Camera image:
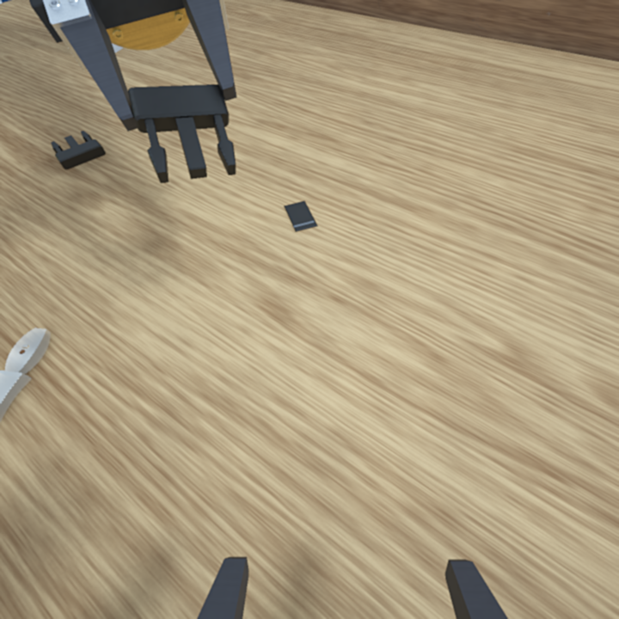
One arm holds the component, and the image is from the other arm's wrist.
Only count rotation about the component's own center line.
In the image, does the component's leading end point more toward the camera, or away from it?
Toward

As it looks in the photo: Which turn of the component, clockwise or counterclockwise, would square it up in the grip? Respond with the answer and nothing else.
Counterclockwise

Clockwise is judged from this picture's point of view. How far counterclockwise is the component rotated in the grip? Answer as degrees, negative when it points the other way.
-12

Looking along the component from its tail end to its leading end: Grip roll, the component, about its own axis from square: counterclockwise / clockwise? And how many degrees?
12° counterclockwise
